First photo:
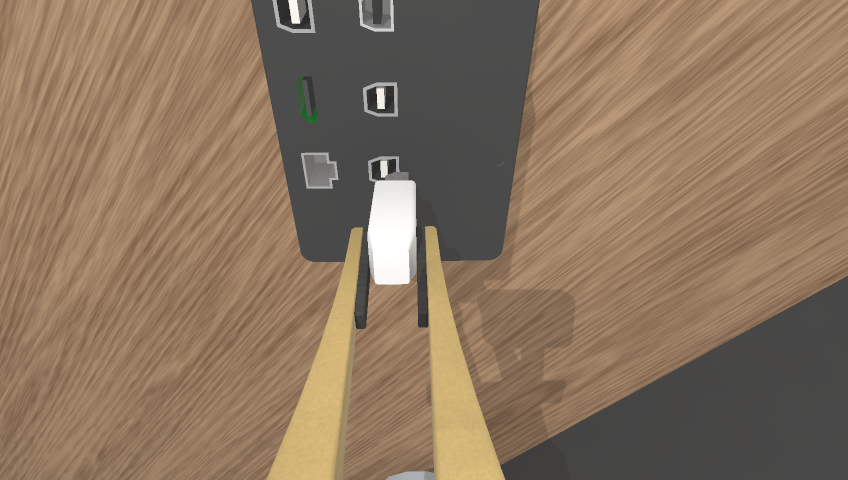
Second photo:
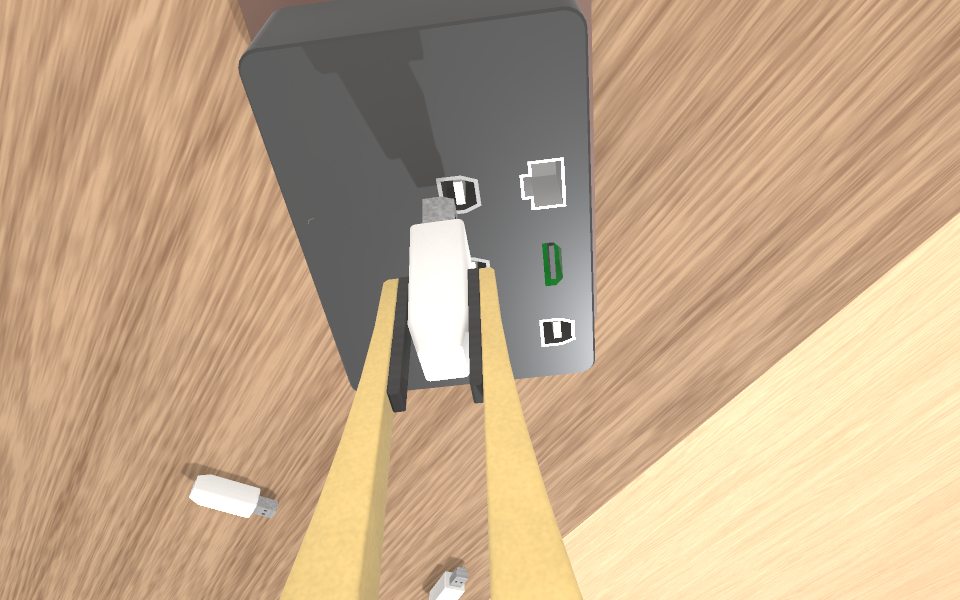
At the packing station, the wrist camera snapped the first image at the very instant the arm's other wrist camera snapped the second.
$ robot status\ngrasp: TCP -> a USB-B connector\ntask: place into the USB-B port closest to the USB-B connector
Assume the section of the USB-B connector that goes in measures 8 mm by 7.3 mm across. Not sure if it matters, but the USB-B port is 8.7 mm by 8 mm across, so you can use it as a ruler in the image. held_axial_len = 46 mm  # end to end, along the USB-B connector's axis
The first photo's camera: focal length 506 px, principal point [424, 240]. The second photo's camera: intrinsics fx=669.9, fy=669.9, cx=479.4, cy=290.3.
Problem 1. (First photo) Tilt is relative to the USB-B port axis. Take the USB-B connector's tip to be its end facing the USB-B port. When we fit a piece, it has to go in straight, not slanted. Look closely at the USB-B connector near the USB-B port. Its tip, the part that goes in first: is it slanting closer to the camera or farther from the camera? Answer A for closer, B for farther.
B
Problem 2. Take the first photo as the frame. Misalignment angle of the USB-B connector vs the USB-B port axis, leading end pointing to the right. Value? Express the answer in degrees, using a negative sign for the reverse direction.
1
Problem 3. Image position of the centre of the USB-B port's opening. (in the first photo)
[383, 170]
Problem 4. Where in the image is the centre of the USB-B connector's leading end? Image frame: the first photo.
[397, 183]
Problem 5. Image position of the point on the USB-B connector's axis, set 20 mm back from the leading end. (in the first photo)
[395, 214]
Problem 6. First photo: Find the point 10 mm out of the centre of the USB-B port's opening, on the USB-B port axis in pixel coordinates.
[382, 188]
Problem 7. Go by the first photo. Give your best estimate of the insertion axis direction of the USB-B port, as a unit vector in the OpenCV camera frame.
[-0.03, -0.65, 0.76]
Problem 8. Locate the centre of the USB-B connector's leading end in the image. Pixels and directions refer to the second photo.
[440, 209]
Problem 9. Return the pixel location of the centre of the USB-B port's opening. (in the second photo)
[459, 195]
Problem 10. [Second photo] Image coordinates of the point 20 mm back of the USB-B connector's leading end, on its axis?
[441, 268]
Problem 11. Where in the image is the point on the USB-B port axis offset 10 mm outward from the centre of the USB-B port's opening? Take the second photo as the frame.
[459, 216]
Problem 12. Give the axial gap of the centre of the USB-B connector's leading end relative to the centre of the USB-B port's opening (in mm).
6.5 mm
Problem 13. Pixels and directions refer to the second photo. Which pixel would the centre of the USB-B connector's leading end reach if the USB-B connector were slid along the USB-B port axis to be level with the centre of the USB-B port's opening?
[441, 195]
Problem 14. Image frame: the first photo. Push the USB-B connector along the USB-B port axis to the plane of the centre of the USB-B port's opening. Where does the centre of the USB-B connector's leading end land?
[397, 172]
